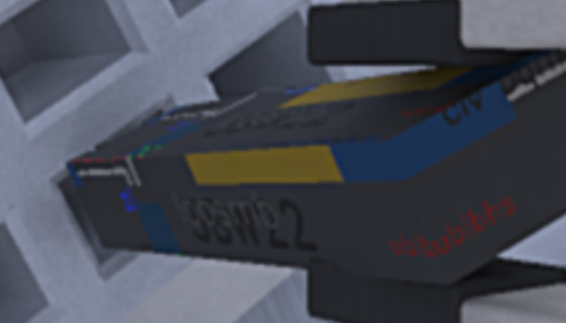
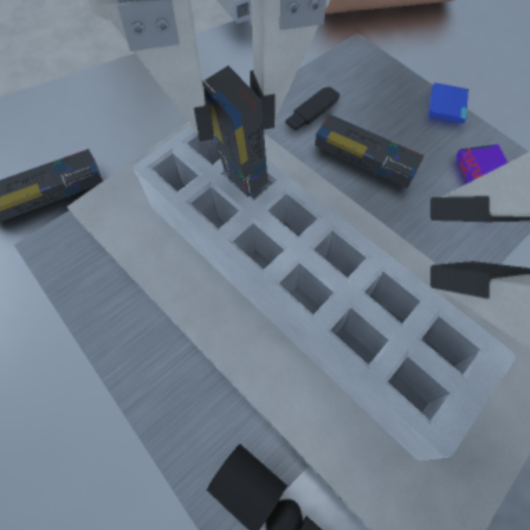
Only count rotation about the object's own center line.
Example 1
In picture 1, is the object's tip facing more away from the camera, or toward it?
away

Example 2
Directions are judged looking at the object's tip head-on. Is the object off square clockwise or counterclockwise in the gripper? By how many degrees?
23° clockwise
